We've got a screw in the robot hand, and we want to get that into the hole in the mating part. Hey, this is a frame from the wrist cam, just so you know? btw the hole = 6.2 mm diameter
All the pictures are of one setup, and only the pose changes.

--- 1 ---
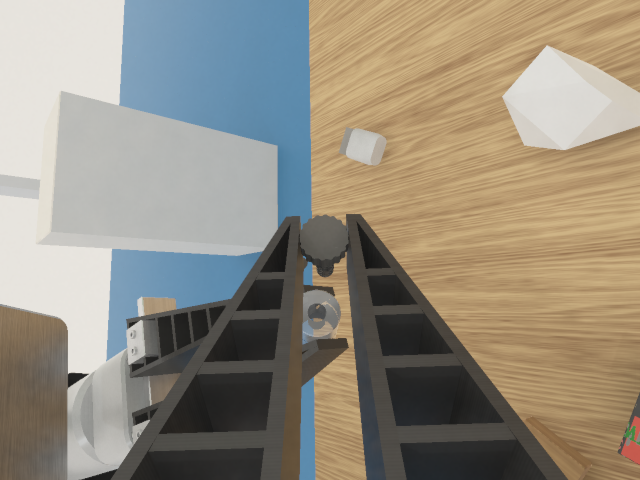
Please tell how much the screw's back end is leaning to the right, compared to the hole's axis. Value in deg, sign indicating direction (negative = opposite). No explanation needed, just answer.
-2
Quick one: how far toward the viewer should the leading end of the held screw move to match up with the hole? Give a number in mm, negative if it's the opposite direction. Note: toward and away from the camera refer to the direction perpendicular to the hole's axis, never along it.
6.4
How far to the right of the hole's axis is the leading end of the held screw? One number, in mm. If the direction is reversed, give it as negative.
1.8
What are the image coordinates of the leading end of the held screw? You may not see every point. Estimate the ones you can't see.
(325, 269)
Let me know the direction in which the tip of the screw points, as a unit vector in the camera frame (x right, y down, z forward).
[0.02, 0.42, 0.91]

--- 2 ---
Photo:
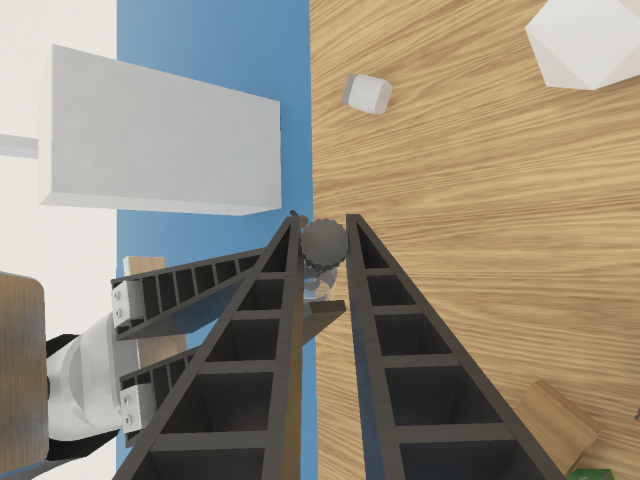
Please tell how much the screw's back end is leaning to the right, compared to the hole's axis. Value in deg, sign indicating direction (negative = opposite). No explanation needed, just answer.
2
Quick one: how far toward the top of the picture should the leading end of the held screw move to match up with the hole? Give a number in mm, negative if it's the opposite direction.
-1.2
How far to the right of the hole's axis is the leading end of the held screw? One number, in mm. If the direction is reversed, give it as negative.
3.0
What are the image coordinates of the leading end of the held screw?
(320, 265)
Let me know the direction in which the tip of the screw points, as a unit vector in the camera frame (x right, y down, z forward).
[-0.04, 0.31, 0.95]

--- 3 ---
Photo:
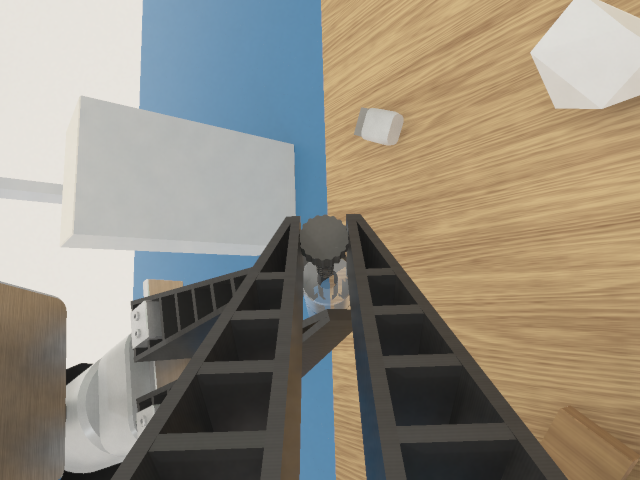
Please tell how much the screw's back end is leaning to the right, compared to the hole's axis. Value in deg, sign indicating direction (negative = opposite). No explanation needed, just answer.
1
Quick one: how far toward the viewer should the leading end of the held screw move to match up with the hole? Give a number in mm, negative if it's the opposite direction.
1.0
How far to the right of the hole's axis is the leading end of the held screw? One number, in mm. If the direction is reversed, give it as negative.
-0.5
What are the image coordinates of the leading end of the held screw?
(325, 269)
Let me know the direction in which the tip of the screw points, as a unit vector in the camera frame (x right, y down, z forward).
[0.02, 0.42, 0.91]

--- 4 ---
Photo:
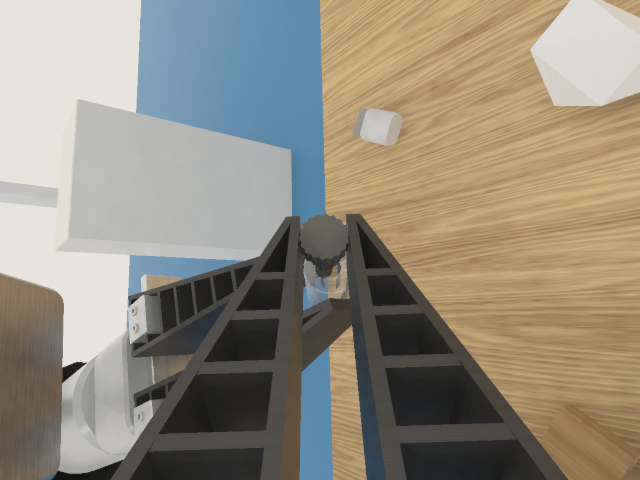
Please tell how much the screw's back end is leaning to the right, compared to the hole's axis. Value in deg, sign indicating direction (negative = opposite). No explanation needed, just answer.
1
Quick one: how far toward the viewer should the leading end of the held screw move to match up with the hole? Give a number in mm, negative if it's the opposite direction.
-1.9
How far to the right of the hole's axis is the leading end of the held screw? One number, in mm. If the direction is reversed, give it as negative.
-1.9
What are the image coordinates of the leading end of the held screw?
(323, 270)
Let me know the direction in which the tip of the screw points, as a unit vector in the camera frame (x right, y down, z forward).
[0.01, 0.43, 0.90]

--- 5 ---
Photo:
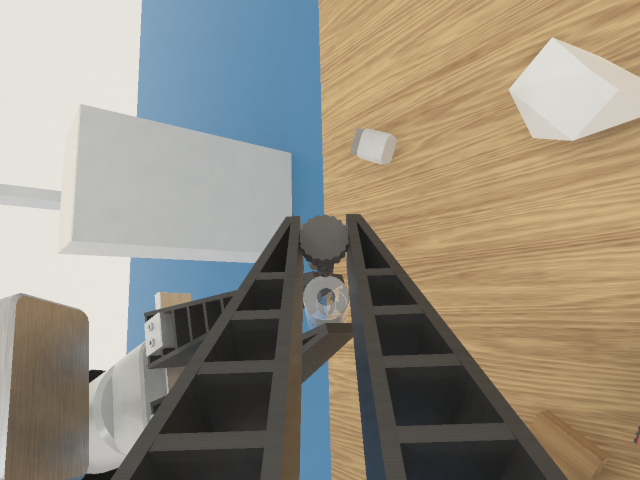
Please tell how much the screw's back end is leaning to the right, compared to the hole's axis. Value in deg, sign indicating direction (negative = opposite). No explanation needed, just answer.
0
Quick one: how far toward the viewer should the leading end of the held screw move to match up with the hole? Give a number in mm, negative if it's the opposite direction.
0.0
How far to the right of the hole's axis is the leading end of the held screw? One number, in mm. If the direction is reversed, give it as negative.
0.0
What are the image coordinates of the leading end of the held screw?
(325, 269)
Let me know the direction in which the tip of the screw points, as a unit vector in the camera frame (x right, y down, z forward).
[0.02, 0.42, 0.91]

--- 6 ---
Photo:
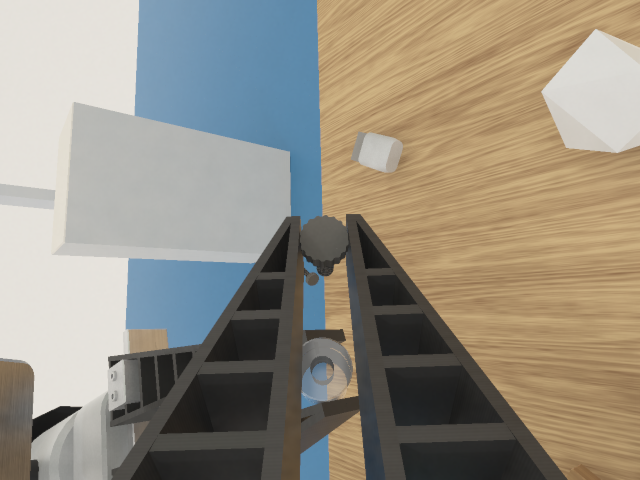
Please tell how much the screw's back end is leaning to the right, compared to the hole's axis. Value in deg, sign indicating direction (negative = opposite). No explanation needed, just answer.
0
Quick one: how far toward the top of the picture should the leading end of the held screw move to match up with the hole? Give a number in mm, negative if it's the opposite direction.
-27.1
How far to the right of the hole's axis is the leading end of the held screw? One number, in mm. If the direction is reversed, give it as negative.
0.9
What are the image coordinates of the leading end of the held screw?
(325, 268)
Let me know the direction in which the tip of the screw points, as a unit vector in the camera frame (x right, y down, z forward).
[0.02, 0.40, 0.92]

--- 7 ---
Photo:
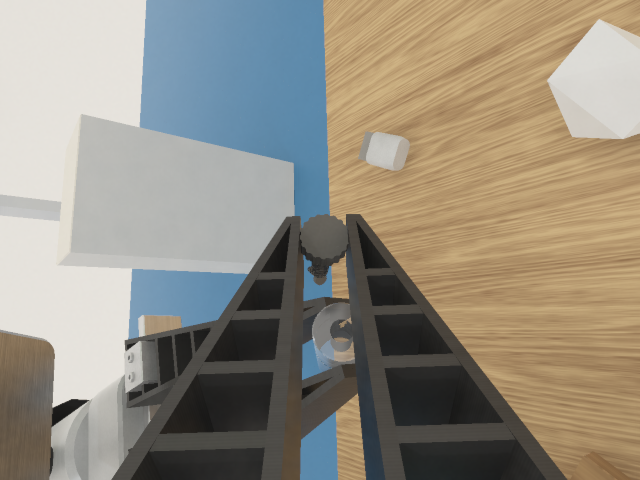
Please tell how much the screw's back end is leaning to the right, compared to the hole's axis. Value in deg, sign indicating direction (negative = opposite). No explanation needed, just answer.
5
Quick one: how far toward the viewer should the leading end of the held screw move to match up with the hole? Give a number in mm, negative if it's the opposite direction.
17.2
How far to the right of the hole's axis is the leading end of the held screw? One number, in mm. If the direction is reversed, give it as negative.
-5.6
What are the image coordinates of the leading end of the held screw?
(319, 270)
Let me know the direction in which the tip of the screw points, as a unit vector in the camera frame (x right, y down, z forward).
[-0.06, 0.44, 0.90]
